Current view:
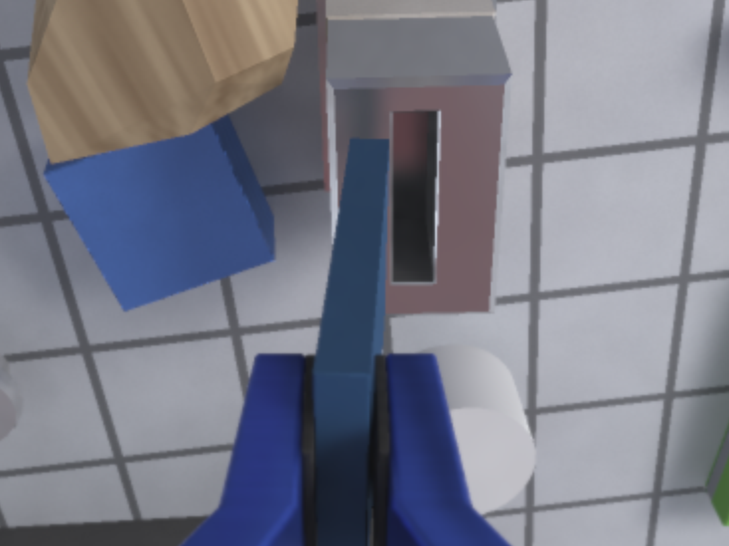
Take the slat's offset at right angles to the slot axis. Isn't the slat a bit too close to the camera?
Yes
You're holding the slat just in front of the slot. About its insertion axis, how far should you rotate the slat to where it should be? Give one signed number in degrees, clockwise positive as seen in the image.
-1.6°
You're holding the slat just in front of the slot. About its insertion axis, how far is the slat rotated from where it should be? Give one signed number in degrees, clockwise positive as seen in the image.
+1.6°
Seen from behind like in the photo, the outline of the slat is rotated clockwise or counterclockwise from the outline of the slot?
clockwise
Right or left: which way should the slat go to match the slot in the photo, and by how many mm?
Right, 8.3 mm
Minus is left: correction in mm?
8.3 mm
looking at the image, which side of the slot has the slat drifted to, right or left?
left
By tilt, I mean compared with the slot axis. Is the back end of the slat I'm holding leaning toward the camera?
Yes.
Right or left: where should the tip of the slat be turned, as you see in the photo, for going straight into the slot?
left
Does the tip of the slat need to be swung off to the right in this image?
No.
